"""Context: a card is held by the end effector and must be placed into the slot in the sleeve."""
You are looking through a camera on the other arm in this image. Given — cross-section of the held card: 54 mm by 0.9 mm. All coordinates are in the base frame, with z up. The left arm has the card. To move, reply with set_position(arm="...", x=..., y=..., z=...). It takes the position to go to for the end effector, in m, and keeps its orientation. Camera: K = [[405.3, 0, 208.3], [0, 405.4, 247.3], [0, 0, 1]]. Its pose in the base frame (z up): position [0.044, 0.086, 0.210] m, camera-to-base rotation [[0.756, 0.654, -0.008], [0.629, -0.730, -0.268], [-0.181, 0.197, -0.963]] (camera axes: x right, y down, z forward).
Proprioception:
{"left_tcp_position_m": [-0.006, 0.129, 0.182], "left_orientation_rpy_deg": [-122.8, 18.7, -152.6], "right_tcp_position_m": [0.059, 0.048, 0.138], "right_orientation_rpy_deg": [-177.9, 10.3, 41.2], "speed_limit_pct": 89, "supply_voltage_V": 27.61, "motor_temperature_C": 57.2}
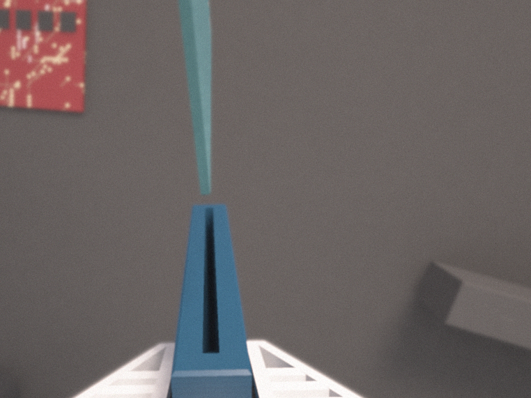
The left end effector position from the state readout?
[-0.006, 0.129, 0.182]

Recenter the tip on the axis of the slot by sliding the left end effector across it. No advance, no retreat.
set_position(arm="left", x=-0.006, y=0.129, z=0.182)
